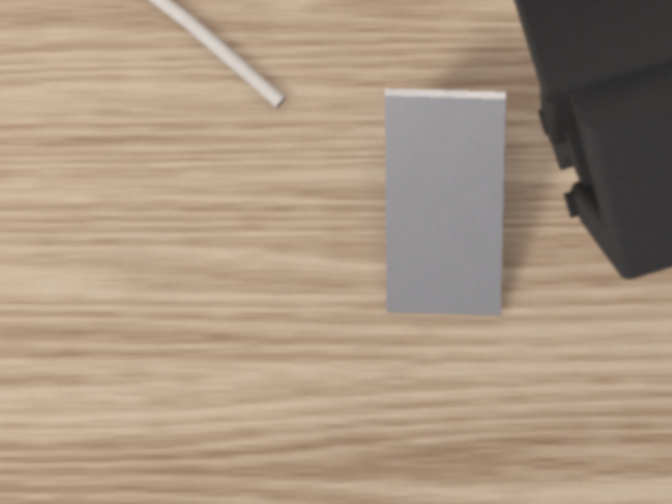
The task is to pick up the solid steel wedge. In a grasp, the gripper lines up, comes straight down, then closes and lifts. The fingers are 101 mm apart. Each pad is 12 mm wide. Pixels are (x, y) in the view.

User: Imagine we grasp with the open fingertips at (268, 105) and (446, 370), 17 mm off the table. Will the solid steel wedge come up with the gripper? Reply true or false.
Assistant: false
